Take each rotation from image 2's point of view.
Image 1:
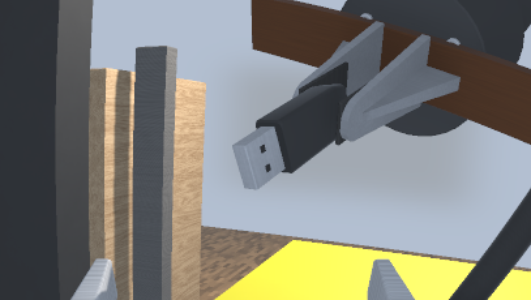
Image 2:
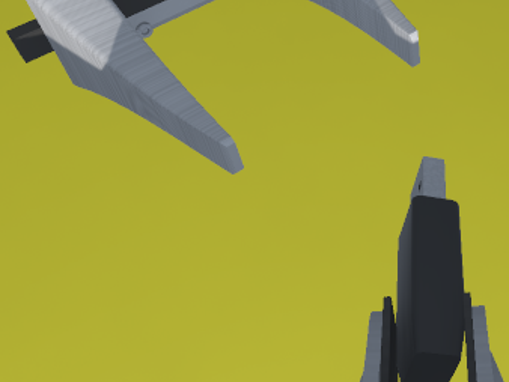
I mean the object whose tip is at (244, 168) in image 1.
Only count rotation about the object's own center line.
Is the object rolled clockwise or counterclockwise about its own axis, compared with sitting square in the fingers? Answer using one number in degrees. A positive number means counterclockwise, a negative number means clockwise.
-18
